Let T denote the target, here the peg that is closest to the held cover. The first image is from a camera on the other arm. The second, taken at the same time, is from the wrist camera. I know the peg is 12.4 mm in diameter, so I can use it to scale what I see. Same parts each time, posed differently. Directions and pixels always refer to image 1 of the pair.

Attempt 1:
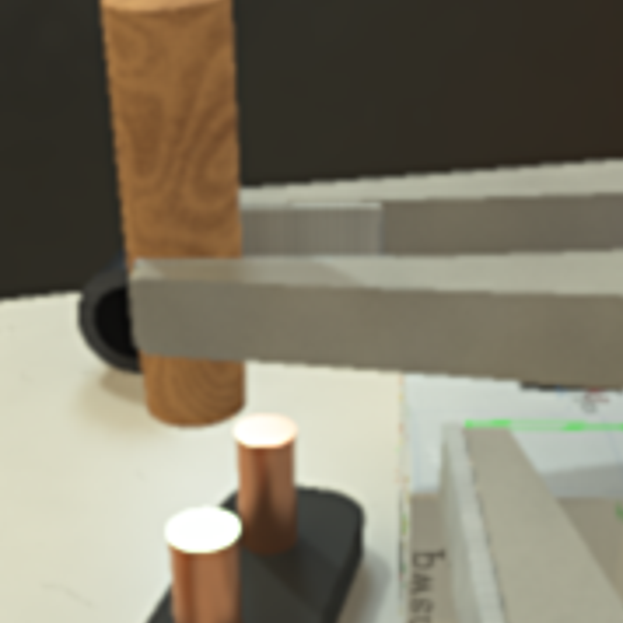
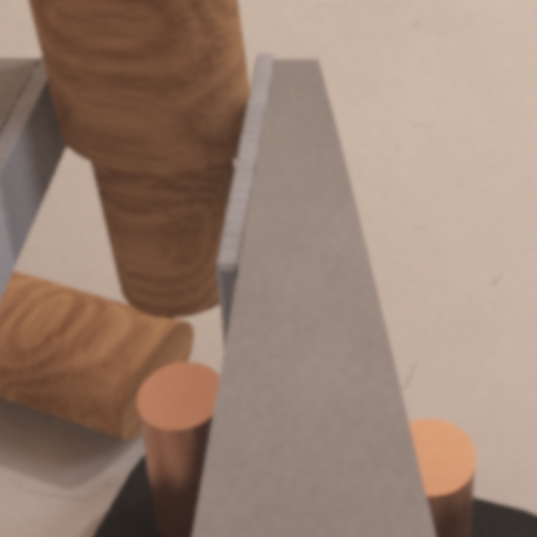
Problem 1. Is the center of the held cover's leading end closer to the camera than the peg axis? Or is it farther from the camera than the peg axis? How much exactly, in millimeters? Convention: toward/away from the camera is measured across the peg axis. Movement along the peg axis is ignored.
Farther, 2.7 mm
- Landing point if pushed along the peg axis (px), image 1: (204, 520)

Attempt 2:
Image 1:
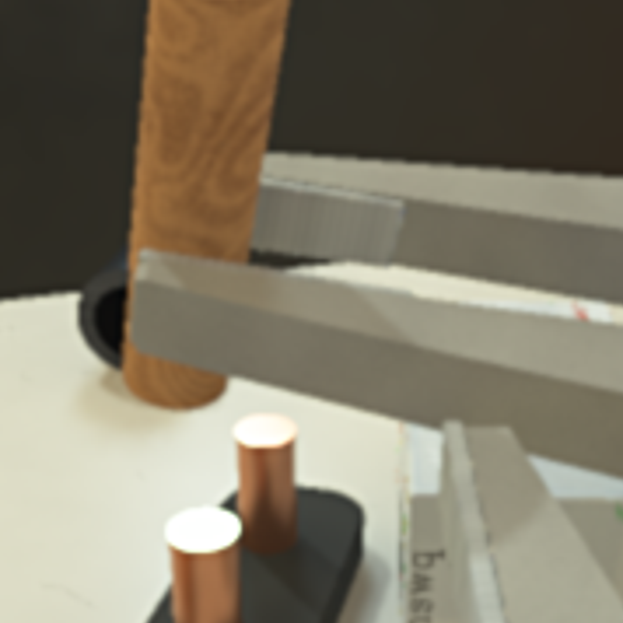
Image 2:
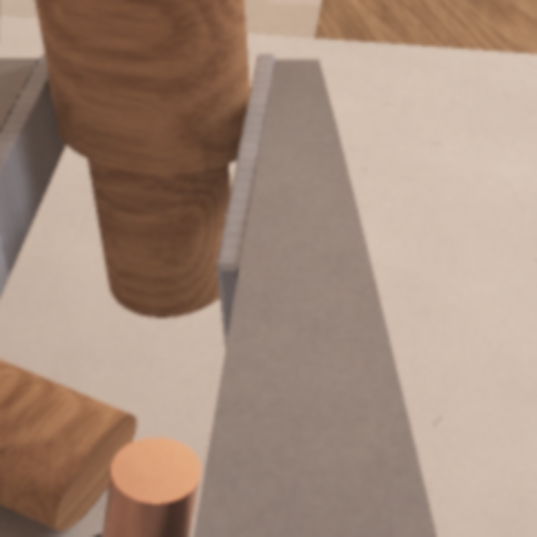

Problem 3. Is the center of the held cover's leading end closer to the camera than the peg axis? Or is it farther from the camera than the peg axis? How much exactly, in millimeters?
Closer, 1.7 mm
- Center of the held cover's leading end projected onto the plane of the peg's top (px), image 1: (187, 536)

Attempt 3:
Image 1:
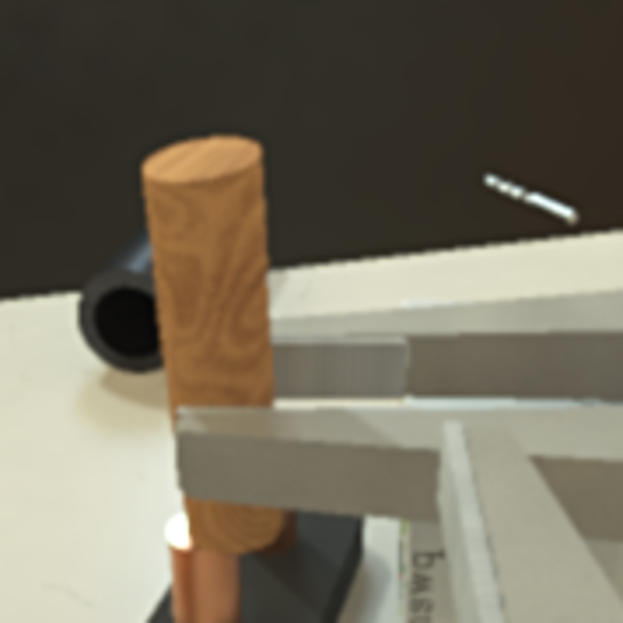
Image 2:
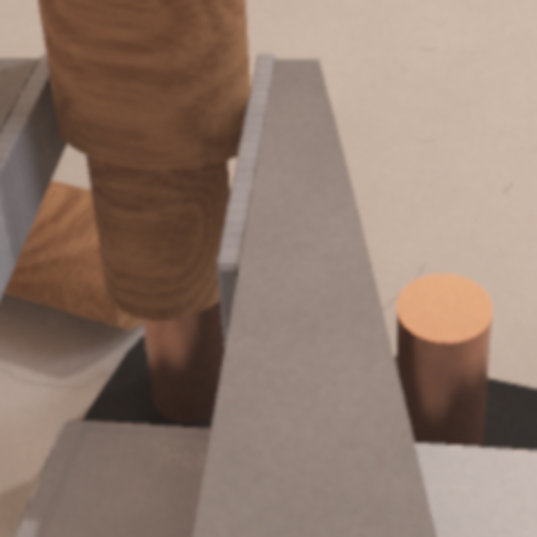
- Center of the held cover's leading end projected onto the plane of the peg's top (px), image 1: (234, 529)

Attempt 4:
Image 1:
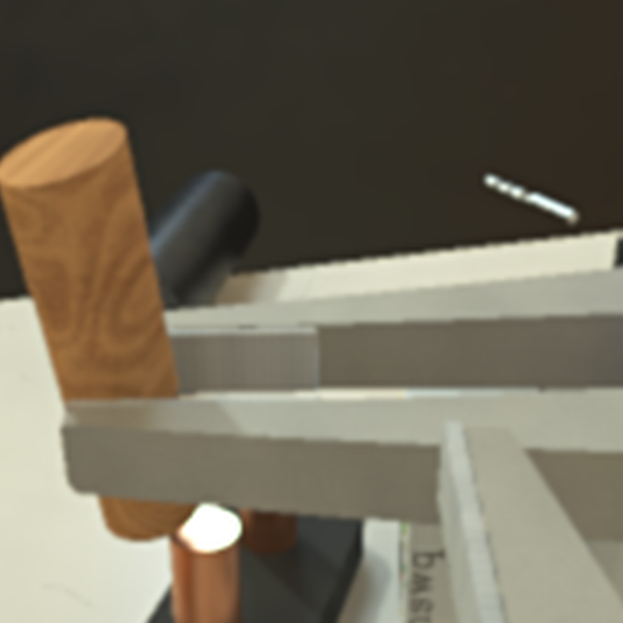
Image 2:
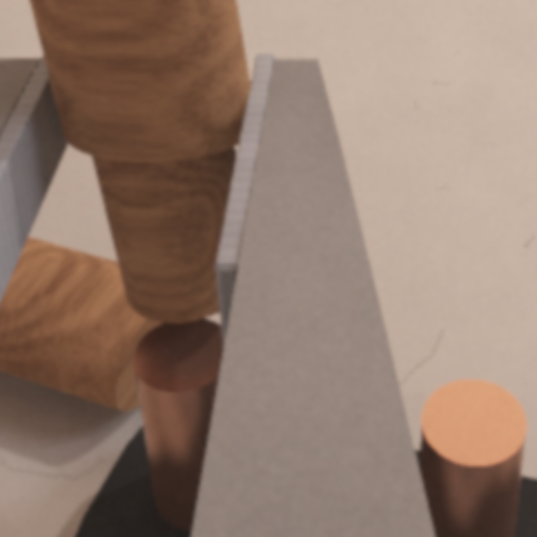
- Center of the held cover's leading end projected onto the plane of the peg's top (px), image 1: (154, 530)
